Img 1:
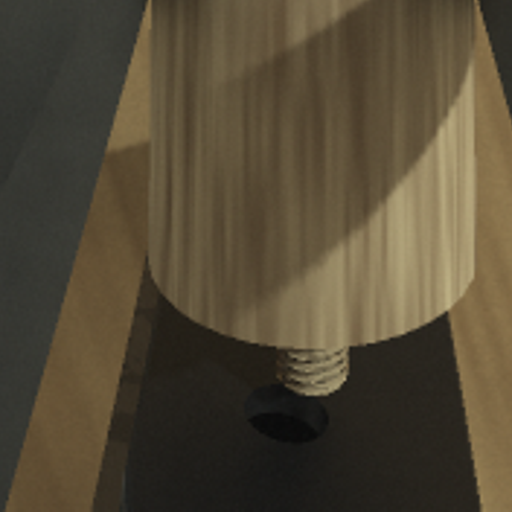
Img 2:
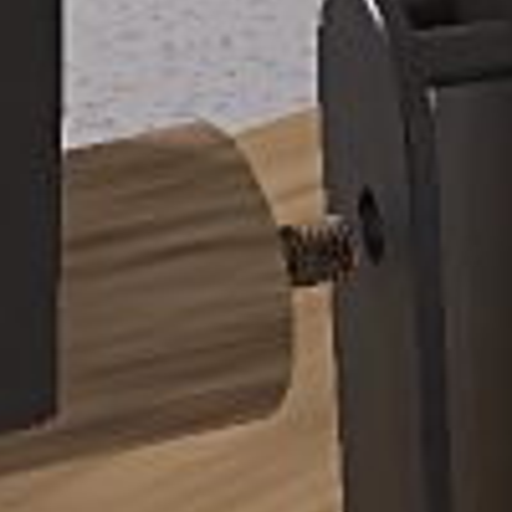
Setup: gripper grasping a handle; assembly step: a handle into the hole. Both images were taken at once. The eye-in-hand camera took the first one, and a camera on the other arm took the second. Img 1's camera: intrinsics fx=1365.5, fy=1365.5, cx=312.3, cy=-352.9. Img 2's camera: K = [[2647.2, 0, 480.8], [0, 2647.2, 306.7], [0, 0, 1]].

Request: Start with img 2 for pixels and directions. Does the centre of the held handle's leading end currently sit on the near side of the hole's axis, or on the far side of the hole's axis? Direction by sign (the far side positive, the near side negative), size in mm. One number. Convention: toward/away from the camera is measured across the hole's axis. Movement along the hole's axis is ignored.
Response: 2
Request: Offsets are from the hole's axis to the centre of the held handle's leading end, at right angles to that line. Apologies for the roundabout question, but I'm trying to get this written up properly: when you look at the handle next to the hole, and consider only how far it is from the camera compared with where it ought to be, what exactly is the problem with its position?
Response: It's too far from the camera
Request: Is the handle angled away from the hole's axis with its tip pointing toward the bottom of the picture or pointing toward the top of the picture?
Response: up
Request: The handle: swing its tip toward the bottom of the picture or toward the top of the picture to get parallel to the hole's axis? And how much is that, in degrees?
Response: 3° down
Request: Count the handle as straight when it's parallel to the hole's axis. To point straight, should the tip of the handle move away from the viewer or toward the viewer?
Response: toward
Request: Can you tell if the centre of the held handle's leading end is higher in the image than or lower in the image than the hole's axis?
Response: lower
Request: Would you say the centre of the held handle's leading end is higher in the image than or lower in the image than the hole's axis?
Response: lower
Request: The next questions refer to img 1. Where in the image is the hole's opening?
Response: (286,412)
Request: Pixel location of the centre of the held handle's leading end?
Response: (312,373)
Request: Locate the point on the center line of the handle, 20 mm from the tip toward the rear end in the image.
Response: (312,143)
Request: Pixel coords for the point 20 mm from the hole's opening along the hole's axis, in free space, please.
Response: (330,181)
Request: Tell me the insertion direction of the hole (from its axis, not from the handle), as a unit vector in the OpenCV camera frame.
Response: [-0.18, 0.98, 0.11]
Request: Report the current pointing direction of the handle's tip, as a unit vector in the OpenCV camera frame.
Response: [0.00, 0.99, 0.12]
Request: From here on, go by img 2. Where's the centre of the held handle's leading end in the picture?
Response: (341,245)
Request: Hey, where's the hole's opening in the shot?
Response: (371,226)
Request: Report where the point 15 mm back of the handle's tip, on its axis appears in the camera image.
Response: (187,280)
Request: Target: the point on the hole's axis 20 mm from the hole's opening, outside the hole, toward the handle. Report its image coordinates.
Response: (149,261)
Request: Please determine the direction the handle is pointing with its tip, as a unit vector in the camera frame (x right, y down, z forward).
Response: [0.87, -0.21, 0.45]
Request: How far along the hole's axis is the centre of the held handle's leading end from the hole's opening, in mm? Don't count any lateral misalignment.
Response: 2 mm
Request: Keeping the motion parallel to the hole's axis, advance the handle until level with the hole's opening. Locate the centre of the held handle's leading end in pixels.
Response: (366,241)
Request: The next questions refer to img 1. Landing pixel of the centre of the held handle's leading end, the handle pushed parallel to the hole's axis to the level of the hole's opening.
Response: (308,399)
